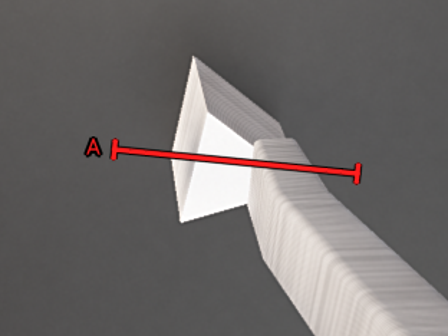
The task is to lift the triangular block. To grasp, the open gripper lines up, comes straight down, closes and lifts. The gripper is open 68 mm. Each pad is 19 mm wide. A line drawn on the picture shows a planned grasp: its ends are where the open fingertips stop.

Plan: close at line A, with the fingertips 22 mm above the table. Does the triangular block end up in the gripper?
Yes.
